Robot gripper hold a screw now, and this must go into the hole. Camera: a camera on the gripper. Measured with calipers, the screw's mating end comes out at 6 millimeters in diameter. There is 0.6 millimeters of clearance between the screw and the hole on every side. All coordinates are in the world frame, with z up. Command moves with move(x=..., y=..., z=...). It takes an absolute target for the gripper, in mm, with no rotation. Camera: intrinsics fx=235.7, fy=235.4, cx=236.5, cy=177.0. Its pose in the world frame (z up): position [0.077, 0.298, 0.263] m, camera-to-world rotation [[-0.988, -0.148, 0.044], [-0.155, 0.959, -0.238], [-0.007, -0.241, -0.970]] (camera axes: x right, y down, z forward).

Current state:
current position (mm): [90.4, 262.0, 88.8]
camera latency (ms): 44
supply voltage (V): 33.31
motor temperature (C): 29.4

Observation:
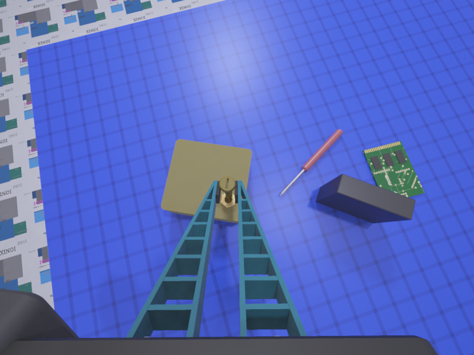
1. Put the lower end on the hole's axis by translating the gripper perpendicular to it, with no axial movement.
move(x=90.9, y=264.5, z=88.8)
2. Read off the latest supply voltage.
33.31 V
